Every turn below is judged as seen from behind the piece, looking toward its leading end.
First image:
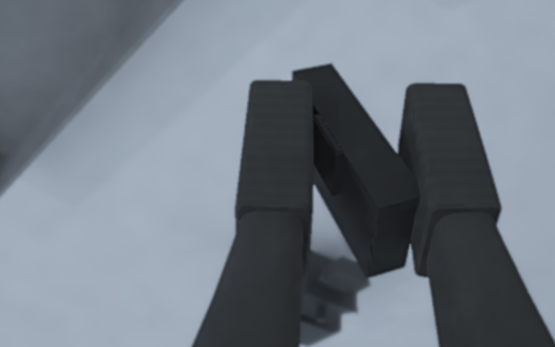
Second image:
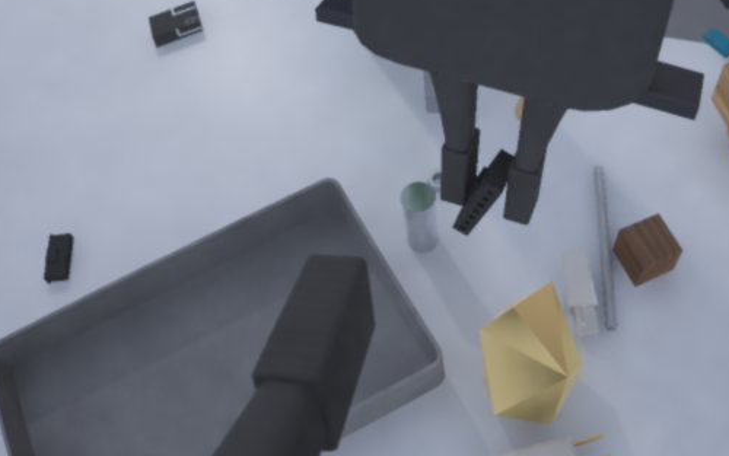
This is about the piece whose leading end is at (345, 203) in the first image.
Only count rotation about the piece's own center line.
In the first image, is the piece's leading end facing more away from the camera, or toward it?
away

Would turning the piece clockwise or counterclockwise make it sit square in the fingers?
clockwise

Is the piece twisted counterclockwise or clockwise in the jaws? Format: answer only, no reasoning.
counterclockwise
